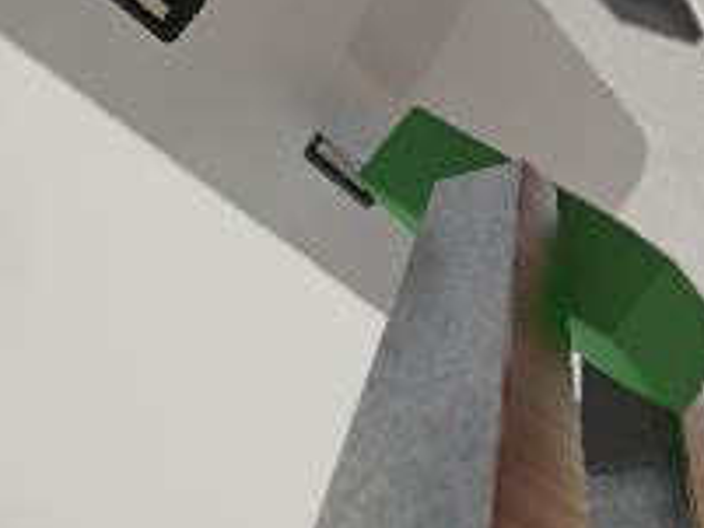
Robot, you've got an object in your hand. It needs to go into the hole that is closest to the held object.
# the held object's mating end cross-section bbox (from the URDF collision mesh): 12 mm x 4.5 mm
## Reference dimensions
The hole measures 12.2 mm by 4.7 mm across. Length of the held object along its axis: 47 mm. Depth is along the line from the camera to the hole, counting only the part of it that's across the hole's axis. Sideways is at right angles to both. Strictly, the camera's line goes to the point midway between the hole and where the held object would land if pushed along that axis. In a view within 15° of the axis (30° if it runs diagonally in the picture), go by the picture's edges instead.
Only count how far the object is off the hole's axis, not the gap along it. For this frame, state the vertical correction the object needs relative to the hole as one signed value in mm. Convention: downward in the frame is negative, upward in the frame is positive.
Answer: -2.1 mm
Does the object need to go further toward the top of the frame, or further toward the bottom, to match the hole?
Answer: Further toward the bottom
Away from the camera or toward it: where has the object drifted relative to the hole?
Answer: Toward it
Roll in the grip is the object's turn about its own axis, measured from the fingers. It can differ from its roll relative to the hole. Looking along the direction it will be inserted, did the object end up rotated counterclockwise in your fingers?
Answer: No
